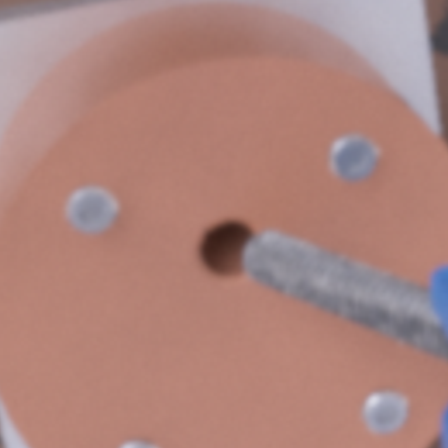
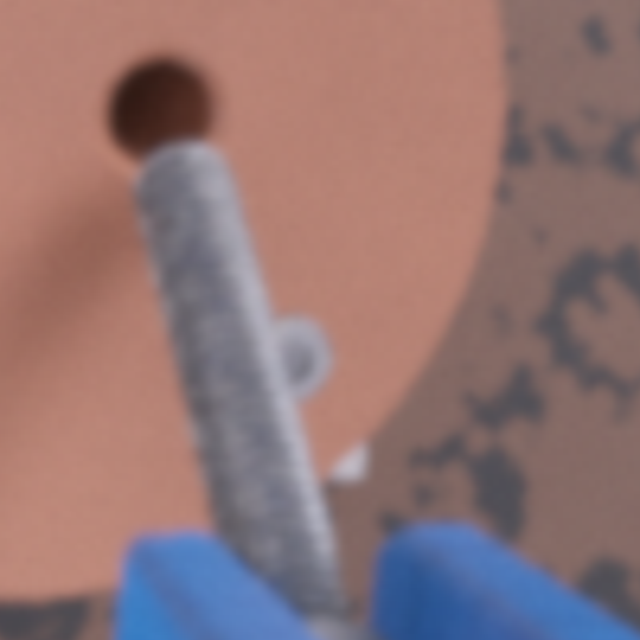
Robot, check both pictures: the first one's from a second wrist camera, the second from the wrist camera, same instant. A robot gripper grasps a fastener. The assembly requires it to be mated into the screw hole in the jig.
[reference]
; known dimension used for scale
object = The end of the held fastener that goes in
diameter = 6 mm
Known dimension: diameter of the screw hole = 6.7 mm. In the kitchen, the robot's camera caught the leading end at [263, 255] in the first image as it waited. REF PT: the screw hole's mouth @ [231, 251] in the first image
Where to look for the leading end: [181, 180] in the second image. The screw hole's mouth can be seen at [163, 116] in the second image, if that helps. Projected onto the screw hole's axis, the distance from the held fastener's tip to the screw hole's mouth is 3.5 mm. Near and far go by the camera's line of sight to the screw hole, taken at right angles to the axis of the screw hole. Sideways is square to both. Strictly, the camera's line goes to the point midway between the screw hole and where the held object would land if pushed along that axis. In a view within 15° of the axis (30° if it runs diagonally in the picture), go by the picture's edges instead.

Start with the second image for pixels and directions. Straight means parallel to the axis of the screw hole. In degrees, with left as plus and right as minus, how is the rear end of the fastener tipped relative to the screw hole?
+2°
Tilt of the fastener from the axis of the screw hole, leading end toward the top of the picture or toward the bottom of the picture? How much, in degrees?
Up, 30°
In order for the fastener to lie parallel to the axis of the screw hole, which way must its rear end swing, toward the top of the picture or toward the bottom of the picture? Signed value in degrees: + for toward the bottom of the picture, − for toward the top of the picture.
-30
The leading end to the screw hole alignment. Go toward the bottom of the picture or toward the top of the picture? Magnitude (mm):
Up, 3.1 mm
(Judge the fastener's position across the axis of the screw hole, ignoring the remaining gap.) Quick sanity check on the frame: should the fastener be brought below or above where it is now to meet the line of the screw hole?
Above
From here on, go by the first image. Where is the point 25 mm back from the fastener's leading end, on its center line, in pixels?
[427, 320]
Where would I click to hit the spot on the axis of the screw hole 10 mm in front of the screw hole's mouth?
[245, 285]
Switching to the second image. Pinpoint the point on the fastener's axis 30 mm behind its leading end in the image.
[281, 576]
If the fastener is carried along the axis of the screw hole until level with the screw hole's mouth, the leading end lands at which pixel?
[165, 168]
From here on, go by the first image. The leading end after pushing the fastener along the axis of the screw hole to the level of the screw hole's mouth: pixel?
[258, 244]
